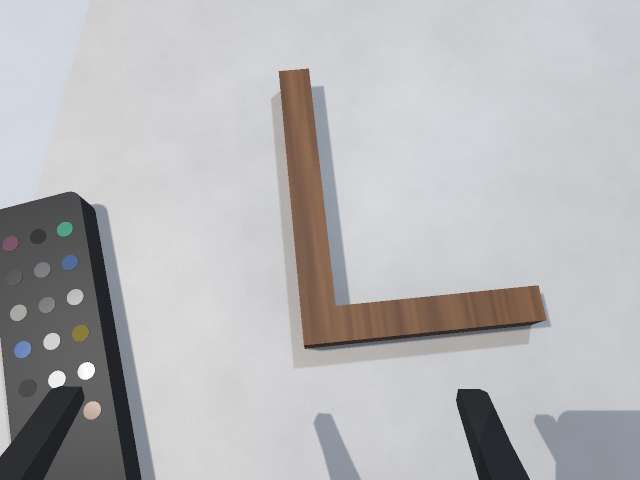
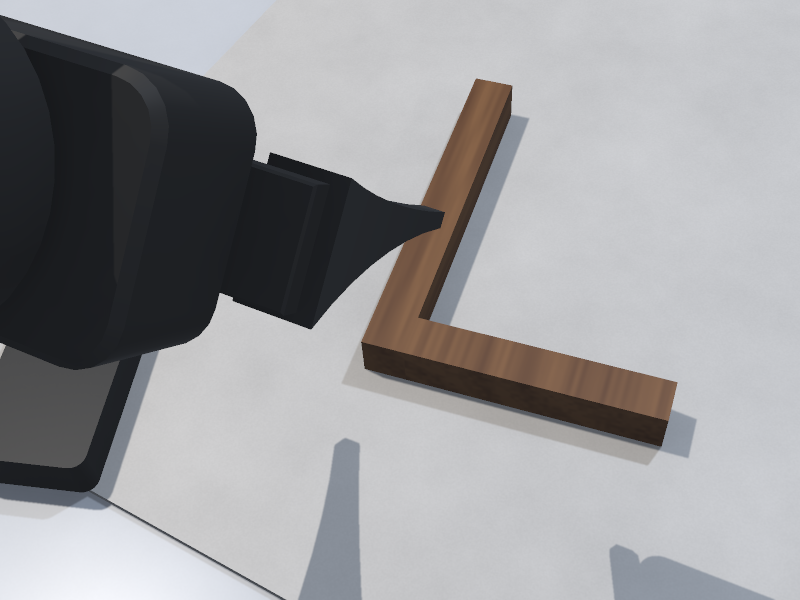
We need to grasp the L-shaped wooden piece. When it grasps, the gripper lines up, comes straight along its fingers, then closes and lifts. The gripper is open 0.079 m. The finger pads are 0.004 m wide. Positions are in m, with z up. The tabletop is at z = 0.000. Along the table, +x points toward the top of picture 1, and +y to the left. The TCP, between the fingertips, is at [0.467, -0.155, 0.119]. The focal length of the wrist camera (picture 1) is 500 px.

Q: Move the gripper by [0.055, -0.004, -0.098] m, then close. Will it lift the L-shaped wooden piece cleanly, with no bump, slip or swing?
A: No.
